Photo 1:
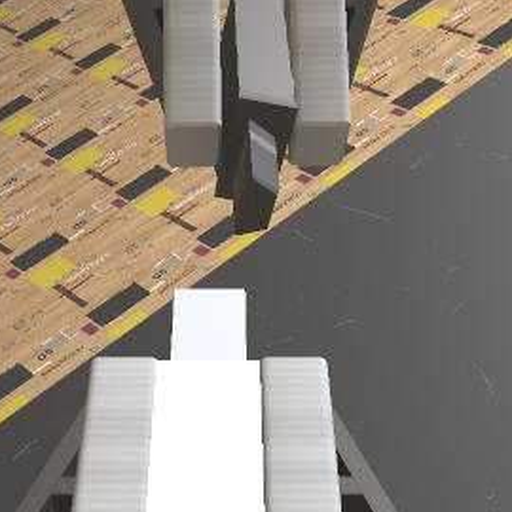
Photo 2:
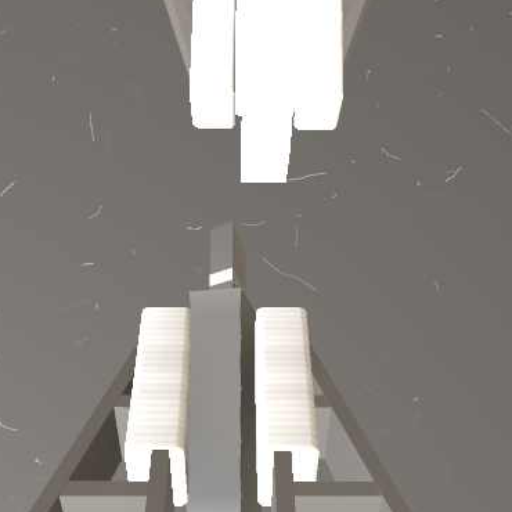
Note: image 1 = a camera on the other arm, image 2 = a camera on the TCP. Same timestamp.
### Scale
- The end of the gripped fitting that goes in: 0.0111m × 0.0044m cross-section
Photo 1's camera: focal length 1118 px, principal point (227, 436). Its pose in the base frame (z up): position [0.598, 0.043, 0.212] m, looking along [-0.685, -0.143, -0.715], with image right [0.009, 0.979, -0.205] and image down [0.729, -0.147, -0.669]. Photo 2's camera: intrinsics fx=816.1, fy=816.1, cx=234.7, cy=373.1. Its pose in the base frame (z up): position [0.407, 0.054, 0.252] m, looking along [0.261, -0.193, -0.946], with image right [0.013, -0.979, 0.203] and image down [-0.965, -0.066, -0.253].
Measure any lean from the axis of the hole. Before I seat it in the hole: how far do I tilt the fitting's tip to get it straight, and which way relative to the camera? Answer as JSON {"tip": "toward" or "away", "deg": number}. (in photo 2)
{"tip": "toward", "deg": 3}

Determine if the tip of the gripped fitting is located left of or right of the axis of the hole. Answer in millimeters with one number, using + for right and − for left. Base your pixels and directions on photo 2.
-6.6

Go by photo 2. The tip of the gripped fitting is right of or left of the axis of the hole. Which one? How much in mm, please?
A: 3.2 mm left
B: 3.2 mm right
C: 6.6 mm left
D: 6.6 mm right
C

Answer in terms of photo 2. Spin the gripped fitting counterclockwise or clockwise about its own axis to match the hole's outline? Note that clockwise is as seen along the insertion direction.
clockwise

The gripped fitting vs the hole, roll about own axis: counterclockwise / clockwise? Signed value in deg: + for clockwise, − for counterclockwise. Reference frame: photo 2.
-12

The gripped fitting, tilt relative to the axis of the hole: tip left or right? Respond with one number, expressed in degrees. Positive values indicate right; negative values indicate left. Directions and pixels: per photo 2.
-1

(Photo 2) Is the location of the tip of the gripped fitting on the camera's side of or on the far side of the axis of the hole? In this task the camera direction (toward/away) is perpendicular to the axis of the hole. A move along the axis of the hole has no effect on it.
camera's side
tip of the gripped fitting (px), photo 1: (258, 210)
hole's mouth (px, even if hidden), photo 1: (210, 338)
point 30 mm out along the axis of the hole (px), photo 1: (212, 213)
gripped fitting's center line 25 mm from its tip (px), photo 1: (252, 114)
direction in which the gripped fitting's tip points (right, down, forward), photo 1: [0.02, 0.73, -0.68]
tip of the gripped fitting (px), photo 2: (227, 232)
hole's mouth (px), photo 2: (264, 163)
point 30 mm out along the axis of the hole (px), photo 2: (262, 313)
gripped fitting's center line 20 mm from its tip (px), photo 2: (226, 340)
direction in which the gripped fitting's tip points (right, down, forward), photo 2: [0.00, -0.96, 0.26]
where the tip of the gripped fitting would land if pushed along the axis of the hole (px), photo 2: (229, 140)
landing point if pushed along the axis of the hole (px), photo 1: (261, 287)
